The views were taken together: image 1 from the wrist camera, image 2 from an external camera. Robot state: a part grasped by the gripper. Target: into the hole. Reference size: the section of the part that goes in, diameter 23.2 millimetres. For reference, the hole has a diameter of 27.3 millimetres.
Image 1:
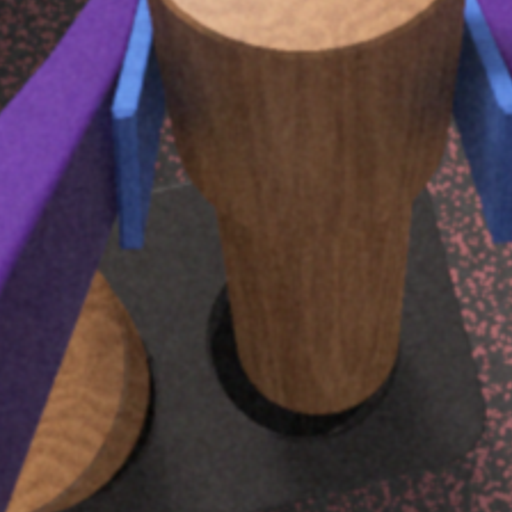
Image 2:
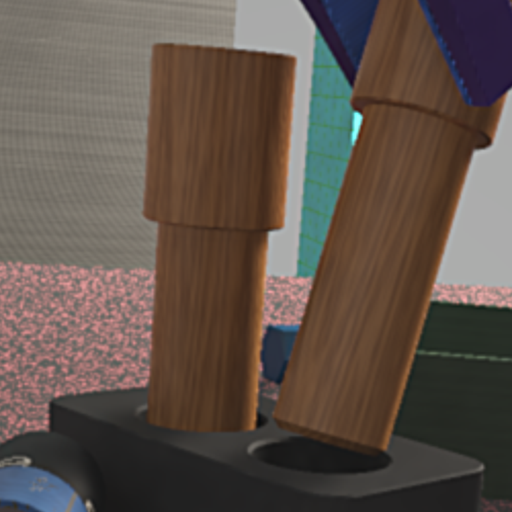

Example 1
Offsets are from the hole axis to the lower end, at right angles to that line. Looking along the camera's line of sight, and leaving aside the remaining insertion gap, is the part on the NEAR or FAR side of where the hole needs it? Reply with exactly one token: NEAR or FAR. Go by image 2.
NEAR
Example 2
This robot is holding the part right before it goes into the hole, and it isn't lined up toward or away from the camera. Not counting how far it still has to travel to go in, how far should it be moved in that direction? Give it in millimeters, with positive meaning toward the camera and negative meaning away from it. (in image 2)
-1.6 mm
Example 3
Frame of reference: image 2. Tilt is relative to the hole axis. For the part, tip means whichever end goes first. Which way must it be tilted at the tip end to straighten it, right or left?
right
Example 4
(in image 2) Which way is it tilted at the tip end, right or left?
left
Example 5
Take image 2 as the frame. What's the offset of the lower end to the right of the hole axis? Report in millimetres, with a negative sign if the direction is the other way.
+1.1
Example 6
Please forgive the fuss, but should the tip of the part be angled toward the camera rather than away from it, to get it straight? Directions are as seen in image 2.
No
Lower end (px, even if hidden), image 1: x=317, y=339
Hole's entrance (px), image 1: x=303, y=341
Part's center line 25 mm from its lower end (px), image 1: x=315, y=268
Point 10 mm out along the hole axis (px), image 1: x=307, y=335
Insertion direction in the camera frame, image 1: [-0.05, 0.26, 0.97]
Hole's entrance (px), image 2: x=320, y=454
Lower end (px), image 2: x=326, y=441
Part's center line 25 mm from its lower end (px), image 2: x=362, y=319
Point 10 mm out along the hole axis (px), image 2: x=324, y=405
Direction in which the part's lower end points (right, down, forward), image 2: [-0.28, 0.96, -0.01]
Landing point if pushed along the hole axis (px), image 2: x=325, y=456
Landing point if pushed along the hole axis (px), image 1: x=316, y=340
